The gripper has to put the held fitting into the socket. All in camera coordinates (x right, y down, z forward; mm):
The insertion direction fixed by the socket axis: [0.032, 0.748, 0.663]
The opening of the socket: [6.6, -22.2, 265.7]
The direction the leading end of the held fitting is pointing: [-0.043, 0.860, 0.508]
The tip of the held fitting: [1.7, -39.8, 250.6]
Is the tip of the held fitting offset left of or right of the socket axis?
left
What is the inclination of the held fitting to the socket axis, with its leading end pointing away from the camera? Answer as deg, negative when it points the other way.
-11.0
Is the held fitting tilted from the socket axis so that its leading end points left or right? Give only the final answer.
left
